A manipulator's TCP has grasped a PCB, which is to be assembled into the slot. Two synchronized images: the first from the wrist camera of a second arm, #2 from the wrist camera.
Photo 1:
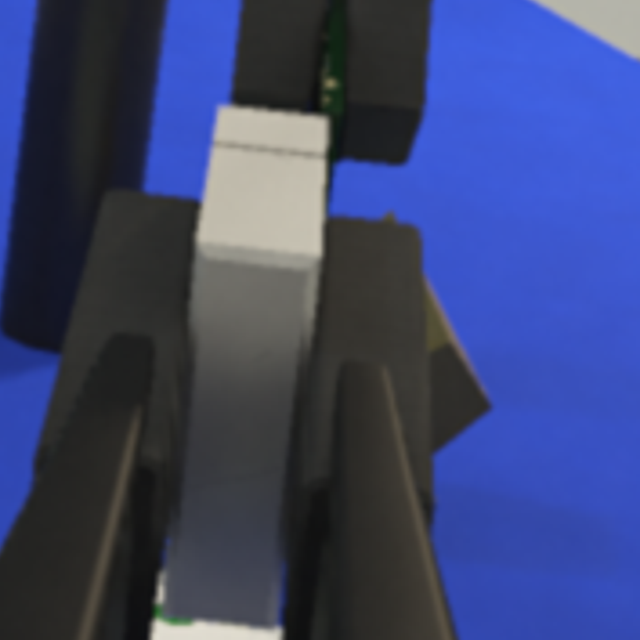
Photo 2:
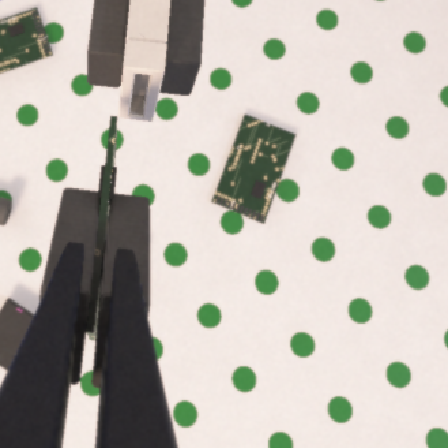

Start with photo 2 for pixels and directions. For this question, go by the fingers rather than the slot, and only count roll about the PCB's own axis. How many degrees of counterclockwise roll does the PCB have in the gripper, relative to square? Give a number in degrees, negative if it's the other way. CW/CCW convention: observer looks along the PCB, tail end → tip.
2
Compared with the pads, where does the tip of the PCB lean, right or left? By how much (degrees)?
0 degrees
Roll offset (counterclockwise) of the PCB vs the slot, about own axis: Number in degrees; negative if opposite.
1
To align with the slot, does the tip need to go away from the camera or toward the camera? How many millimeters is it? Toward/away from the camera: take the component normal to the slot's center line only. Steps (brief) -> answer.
Photo 2: tip at (113, 134), slot at (139, 97)
Photo 1: tip at (316, 238), slot at (254, 283)
Let g be the gap along the axis, d the offset away from photo 2's camera, and s the offset to the right in photo 2
s ≈ -5.2 mm
In photo 2 it looks 9.3 mm out along the axis: 0.93 g + 0.36 d + 0.01 s = 9.3
In photo 1 it looks 4.7 mm out along the axis: 0.52 g - 0.86 d + 0.01 s = 4.7
Solving: g = 9.9 mm, d = 0.4 mm
So: 0.4 mm toward
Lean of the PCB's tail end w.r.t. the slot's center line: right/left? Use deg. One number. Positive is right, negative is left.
0
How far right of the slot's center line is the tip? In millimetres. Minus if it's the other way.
-5.2
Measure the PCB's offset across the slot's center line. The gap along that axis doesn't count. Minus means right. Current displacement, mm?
5.2 mm
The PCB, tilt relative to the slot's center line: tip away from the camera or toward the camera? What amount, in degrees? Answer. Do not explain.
0 degrees
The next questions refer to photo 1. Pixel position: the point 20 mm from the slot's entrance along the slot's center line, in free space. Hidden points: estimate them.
(266, 175)
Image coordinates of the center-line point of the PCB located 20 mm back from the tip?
(321, 139)
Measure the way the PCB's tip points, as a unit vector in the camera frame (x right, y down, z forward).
[-0.07, 0.30, -0.95]
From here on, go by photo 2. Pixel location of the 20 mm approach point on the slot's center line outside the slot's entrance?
(131, 177)
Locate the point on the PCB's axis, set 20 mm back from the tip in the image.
(104, 217)
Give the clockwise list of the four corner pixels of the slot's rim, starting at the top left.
(135, 74), (150, 75), (142, 117), (129, 115)
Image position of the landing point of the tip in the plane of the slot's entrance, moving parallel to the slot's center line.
(117, 95)
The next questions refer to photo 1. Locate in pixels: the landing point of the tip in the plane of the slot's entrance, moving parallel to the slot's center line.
(313, 295)
